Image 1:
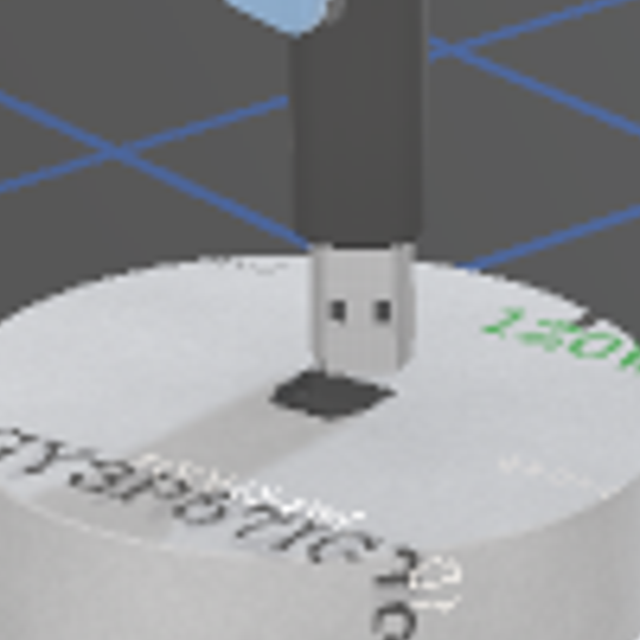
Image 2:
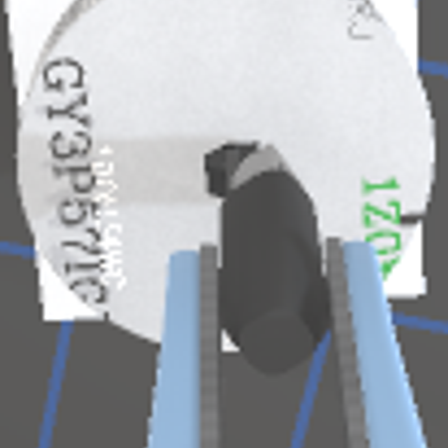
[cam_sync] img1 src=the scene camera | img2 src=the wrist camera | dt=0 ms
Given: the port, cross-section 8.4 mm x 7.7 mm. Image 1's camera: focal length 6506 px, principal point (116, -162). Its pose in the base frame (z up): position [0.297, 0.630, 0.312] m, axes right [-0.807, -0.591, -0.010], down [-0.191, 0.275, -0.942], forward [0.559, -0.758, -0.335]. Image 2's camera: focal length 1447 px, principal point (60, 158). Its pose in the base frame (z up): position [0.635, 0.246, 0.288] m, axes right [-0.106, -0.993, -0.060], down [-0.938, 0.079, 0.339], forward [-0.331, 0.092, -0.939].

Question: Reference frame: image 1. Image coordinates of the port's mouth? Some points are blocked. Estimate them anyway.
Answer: (327, 395)
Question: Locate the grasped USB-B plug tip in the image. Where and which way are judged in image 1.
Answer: (362, 355)
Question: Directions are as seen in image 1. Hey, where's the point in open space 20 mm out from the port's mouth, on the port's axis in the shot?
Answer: (327, 162)
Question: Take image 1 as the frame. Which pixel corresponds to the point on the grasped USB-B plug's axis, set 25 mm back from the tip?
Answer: (358, 69)
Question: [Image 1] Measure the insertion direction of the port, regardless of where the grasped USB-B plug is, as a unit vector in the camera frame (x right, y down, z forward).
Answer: [0.01, 0.94, 0.33]
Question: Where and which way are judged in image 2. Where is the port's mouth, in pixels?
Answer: (233, 172)
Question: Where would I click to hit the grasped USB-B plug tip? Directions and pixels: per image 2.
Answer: (265, 177)
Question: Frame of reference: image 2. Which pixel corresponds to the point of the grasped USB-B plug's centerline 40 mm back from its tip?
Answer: (274, 309)
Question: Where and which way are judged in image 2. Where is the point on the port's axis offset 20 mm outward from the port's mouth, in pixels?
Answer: (241, 227)
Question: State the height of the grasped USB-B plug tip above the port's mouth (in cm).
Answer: 0.20 cm
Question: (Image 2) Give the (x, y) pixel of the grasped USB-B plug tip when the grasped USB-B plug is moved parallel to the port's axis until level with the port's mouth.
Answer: (264, 172)
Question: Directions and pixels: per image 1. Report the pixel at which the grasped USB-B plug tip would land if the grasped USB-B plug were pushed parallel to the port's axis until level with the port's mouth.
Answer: (362, 378)
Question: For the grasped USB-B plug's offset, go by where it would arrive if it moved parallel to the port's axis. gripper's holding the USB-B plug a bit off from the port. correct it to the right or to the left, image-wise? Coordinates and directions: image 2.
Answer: to the left
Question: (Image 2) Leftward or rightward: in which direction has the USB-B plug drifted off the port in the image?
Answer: Rightward
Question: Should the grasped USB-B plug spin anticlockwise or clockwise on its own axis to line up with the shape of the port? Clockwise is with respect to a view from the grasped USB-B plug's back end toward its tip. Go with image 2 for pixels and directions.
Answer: Clockwise
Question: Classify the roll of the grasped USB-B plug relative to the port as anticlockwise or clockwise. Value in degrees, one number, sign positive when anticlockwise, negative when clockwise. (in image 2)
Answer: 31
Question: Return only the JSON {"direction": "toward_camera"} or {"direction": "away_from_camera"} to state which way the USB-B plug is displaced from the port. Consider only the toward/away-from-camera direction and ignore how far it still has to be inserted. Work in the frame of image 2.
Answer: {"direction": "away_from_camera"}
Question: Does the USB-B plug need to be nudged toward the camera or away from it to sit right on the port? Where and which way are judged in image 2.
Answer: Toward it
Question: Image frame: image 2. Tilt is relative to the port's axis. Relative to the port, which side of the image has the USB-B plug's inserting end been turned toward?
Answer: Right
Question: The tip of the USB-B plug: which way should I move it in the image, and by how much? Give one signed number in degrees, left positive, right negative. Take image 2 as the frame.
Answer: 3°
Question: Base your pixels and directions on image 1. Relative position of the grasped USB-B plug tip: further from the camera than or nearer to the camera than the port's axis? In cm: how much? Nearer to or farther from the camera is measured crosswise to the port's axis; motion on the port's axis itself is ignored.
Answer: Further, 0.33 cm
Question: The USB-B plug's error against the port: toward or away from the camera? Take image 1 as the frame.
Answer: Away
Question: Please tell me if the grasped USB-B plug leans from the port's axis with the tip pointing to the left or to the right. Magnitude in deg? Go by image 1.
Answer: Right, 1 deg
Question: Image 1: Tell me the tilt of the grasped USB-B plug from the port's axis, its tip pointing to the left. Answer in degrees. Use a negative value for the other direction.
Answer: -1
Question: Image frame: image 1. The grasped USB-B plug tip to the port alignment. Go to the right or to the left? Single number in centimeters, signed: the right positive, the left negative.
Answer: -0.28
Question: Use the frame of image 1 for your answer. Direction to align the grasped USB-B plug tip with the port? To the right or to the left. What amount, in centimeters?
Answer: Left, 0.28 cm
